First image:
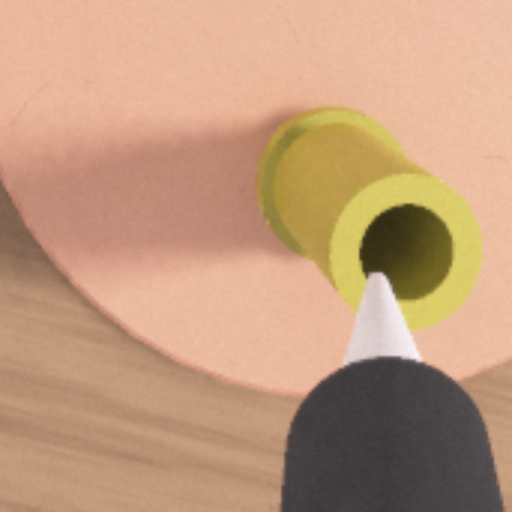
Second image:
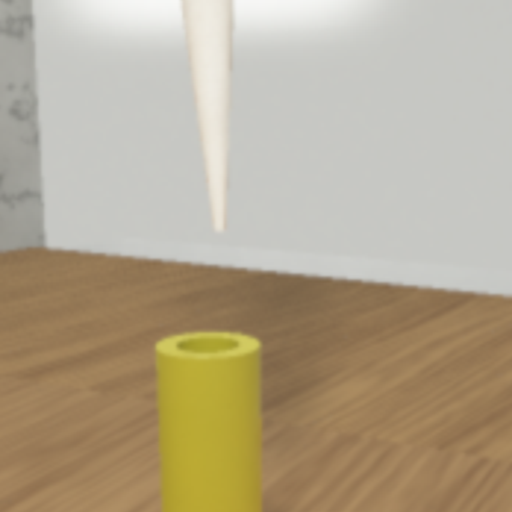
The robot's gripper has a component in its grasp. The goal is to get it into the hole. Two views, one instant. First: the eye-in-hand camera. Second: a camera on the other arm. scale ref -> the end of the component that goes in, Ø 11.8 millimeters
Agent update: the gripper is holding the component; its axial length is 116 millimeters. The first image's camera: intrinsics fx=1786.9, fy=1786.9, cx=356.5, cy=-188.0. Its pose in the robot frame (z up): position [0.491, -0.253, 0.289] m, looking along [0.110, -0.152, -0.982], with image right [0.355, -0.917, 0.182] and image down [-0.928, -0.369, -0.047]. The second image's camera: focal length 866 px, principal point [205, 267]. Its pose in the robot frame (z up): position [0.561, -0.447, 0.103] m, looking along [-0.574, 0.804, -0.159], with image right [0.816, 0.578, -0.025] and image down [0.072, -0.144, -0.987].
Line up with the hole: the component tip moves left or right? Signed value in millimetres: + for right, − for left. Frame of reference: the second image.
-3

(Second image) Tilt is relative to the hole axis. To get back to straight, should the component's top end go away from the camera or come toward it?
Toward

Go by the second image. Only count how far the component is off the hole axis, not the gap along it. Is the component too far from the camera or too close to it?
Too far from the camera, by 8 mm.

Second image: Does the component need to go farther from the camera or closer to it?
Closer to the camera, by 8 mm.
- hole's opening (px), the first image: [406, 252]
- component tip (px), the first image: [377, 282]
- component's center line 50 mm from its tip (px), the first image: [387, 446]
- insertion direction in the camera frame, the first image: [-0.18, 0.05, 0.98]
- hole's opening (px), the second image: [207, 344]
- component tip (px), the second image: [219, 230]
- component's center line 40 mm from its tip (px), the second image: [209, 30]
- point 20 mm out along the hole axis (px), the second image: [205, 241]
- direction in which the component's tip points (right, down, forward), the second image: [0.05, 1.00, -0.03]
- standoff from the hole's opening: 21 mm
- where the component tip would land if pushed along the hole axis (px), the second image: [222, 335]
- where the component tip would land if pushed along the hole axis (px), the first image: [345, 247]
